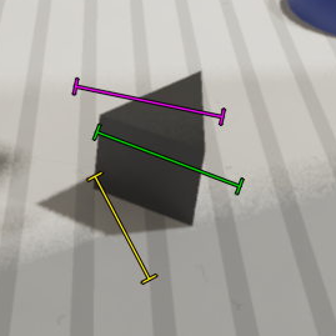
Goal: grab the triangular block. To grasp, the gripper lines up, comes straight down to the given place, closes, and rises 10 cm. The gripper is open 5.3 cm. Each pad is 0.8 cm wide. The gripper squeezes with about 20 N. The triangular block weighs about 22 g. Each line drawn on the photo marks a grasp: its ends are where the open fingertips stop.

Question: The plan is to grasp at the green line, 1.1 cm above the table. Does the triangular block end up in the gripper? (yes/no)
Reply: yes
